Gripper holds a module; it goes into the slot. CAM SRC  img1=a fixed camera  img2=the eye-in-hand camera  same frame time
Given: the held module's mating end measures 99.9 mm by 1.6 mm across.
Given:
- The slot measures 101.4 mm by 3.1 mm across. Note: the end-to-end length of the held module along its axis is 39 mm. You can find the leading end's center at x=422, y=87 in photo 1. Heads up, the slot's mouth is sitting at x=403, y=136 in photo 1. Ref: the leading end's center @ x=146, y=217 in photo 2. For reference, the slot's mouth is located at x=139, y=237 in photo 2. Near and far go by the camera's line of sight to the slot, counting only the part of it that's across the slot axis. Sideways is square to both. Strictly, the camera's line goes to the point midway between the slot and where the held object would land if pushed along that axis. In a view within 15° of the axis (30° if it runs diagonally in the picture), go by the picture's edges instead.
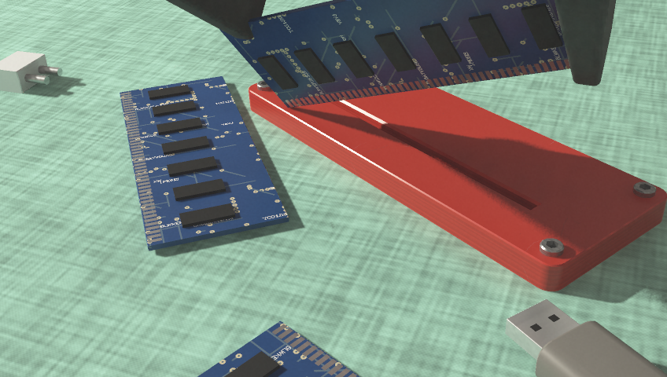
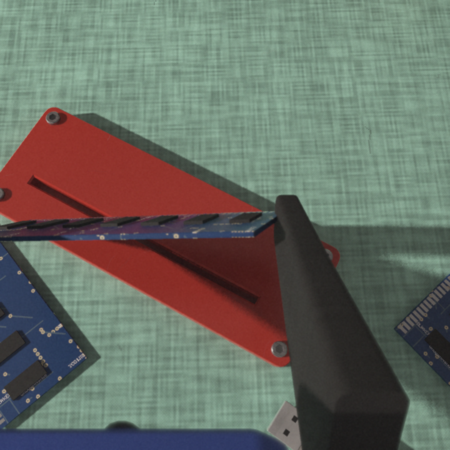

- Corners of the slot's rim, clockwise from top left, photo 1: x=304, y=87, x=311, y=84, x=534, y=201, x=526, y=206
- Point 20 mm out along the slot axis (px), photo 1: x=404, y=76
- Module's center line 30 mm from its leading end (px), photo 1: x=376, y=17
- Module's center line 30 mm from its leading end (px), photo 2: x=99, y=232
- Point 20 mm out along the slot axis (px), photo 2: x=130, y=221
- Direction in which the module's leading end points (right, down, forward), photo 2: [0.32, -0.16, 0.94]
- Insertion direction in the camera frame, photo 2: [0.00, 0.31, 0.95]
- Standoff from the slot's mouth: 16.1 mm
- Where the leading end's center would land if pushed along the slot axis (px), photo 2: x=152, y=231
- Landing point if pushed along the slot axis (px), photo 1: x=421, y=135

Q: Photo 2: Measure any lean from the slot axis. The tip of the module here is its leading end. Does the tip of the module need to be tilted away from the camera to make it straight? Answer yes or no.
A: no

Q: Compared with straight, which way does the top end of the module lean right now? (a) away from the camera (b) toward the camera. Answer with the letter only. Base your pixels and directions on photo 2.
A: b

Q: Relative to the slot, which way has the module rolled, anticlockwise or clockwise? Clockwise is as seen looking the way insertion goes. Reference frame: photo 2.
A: Anticlockwise

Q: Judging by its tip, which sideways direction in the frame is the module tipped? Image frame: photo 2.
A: Right

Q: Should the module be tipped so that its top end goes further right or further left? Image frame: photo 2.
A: right

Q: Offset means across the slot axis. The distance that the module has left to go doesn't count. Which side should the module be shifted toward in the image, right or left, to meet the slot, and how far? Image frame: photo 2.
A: Left, 5.6 mm

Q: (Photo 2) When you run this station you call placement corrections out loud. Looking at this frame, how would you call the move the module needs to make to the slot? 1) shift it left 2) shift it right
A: 1

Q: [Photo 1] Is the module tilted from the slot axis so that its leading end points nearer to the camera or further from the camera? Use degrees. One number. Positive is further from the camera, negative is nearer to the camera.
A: 20.9

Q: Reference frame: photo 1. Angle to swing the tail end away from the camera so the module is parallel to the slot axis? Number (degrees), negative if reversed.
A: 20.9
